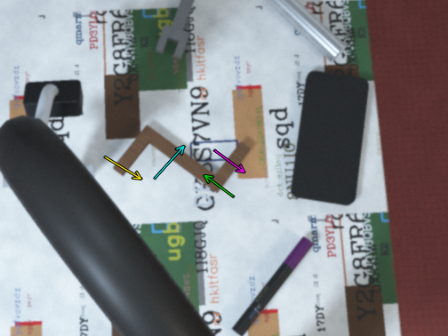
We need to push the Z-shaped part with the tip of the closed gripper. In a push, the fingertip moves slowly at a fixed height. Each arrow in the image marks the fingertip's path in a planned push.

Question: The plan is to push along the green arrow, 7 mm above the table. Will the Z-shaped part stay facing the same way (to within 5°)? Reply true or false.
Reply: true
